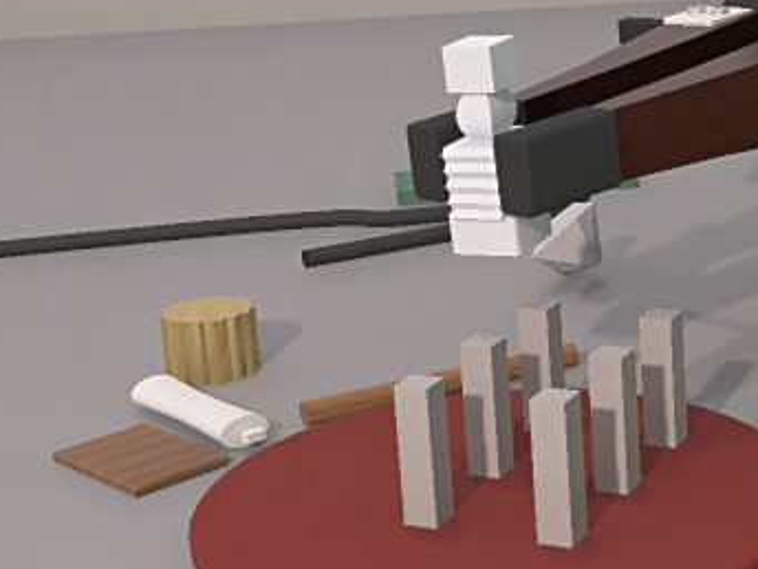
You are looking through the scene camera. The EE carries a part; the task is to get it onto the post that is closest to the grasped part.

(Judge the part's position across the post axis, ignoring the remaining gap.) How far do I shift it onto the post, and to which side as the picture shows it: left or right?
7 mm to the right

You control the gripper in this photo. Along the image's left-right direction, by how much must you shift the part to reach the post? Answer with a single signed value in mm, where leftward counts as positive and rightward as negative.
-7 mm

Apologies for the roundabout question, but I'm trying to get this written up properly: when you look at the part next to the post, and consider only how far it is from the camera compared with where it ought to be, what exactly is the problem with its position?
It's too close to the camera

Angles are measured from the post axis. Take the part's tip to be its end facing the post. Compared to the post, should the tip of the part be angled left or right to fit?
Left.

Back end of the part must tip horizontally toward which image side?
Right

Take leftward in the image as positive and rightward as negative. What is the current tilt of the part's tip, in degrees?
-3°
